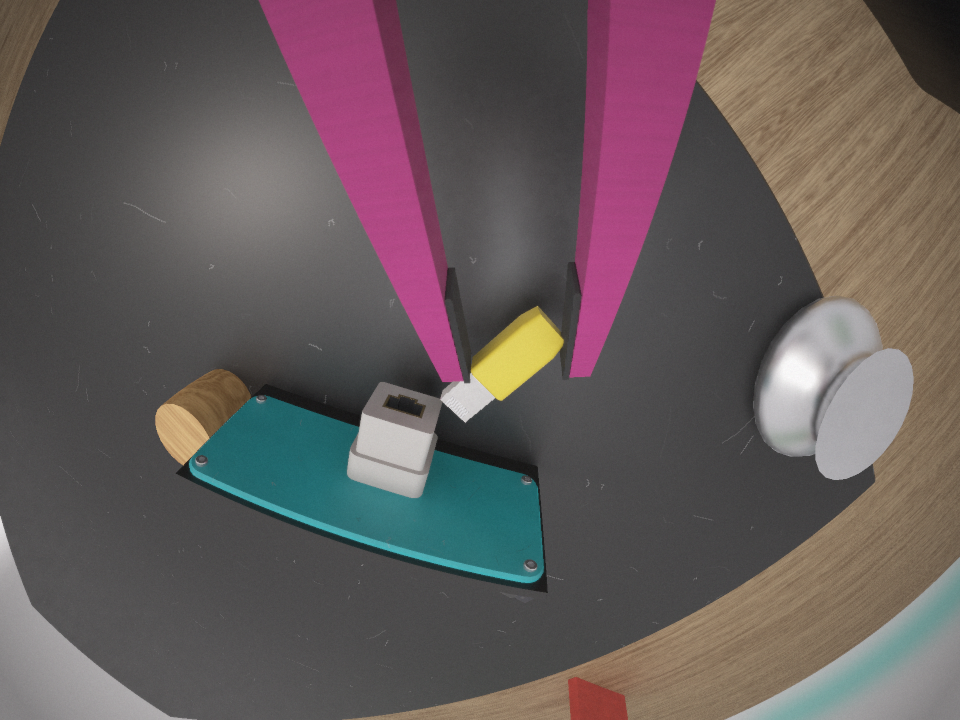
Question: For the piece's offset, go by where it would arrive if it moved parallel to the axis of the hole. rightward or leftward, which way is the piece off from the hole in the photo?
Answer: rightward
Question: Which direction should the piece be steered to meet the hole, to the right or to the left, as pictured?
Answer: It should be steered to the left.
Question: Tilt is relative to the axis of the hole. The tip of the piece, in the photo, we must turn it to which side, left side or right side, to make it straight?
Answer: right
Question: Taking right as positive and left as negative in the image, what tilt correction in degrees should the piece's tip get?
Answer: 30°
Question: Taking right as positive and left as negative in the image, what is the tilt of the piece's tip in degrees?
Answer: -30°
